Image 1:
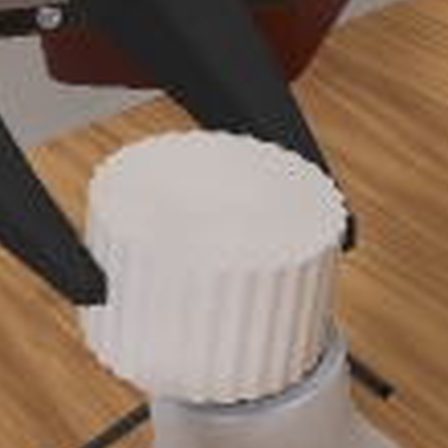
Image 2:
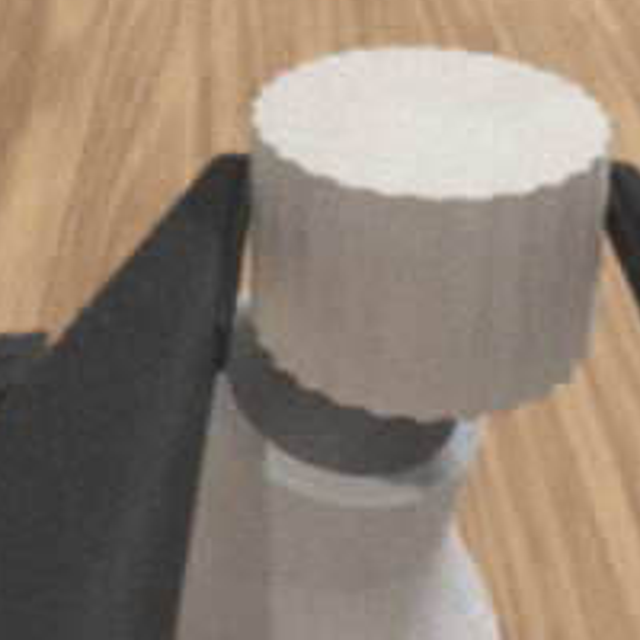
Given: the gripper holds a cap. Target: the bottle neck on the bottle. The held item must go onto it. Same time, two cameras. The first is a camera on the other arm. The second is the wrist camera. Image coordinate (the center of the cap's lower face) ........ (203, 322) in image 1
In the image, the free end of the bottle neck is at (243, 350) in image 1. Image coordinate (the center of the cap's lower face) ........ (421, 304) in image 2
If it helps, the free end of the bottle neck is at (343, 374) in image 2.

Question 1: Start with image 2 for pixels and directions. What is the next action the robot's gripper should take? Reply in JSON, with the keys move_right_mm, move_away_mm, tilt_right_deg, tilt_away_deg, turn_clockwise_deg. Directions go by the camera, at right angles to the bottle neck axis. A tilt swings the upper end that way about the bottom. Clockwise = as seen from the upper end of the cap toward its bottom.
{"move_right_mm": -5.7, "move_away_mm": -3.1, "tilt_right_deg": 13, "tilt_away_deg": -4, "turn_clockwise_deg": 0}
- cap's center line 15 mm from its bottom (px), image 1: (214, 238)
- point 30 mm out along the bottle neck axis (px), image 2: (412, 136)
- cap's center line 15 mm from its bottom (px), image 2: (427, 173)
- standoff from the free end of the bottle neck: 9.3 mm
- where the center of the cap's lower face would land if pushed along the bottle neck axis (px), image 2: (400, 372)
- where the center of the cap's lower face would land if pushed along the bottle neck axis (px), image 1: (211, 372)
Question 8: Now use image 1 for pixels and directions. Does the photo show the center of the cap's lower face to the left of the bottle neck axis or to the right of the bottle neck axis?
left
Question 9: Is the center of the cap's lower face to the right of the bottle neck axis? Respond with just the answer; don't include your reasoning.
no
